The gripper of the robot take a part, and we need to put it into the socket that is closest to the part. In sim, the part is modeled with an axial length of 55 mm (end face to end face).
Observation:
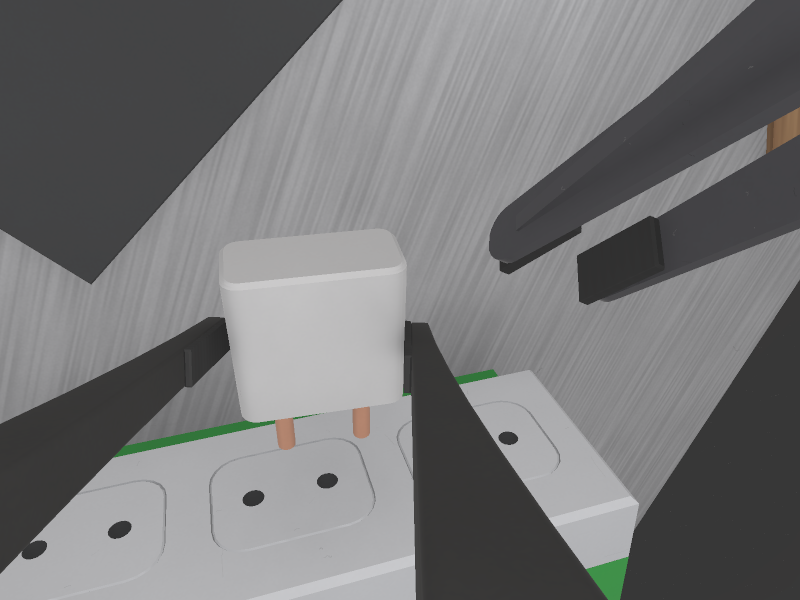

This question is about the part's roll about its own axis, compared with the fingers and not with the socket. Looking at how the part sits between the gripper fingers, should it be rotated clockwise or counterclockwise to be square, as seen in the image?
Clockwise

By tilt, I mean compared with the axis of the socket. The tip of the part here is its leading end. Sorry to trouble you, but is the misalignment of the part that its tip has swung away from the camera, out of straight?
Yes

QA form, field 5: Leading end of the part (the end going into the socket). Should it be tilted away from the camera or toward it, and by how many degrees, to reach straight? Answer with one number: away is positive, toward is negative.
-6.6°

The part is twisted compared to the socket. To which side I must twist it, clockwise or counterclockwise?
Counterclockwise

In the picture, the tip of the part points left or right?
left

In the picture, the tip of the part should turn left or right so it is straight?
right

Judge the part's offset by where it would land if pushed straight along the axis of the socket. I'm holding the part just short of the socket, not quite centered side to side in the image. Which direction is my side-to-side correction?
Leftward.

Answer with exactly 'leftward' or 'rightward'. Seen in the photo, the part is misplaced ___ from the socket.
rightward

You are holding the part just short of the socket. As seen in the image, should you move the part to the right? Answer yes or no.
No

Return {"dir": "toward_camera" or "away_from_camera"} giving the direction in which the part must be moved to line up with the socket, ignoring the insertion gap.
{"dir": "toward_camera"}

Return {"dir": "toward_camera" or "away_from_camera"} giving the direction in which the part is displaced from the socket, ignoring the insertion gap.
{"dir": "away_from_camera"}
